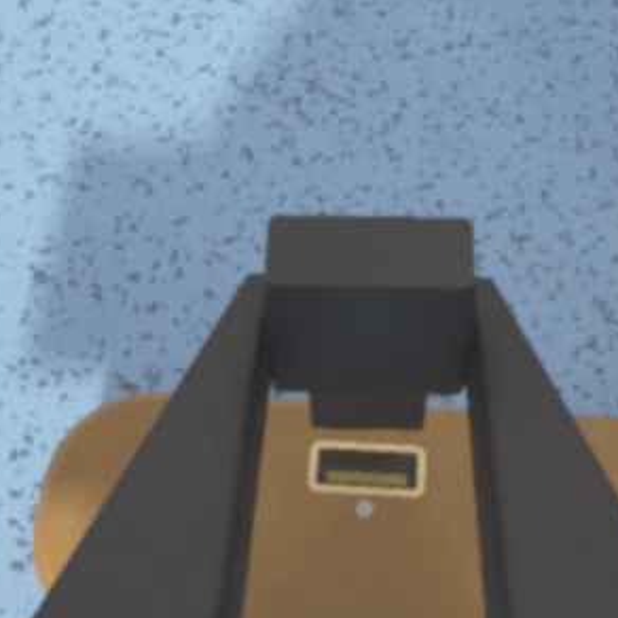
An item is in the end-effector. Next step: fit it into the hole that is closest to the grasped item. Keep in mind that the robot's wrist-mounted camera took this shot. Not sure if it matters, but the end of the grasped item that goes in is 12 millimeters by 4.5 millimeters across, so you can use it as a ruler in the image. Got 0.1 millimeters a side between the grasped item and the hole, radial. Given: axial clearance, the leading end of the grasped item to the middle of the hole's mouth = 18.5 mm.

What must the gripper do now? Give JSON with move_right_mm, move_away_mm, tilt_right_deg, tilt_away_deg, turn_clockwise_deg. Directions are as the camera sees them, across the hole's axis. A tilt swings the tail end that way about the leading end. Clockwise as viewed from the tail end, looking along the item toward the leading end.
{"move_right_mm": 0.1, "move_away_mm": 0.9, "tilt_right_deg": 0, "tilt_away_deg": 1, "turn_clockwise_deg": 2}
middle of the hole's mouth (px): (367, 468)
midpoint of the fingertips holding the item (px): (369, 310)
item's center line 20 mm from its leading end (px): (368, 325)
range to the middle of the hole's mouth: 15.0 cm
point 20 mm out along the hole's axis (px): (368, 397)
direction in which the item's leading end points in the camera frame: [-0.01, 0.53, 0.85]
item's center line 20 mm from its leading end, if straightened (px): (369, 321)
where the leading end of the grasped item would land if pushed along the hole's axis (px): (366, 475)
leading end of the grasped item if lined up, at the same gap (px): (368, 403)
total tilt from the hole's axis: 1°
